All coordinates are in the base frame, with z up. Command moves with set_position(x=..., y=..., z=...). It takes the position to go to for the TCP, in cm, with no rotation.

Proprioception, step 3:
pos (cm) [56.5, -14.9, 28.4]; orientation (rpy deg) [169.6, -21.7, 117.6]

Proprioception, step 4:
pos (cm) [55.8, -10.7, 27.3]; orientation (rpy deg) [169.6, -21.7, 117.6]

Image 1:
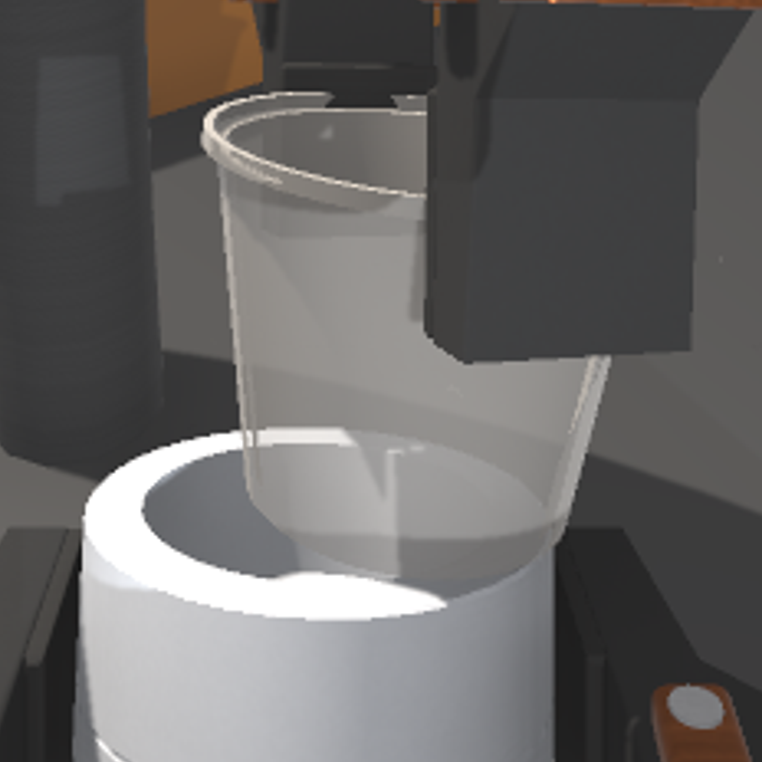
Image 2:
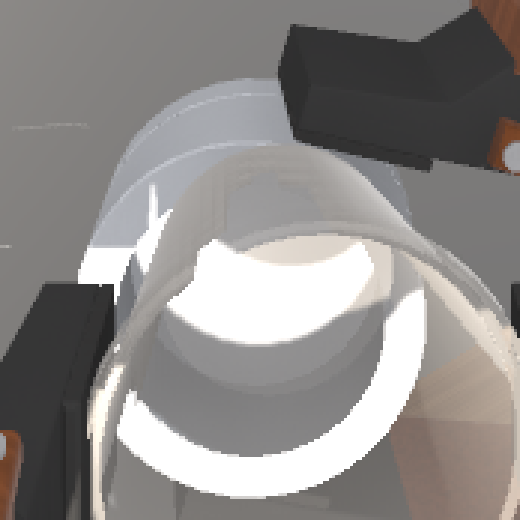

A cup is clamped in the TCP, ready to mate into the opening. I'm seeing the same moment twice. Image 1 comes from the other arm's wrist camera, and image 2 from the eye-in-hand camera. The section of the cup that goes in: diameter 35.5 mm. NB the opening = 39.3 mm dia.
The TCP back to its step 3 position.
set_position(x=56.5, y=-14.9, z=28.4)
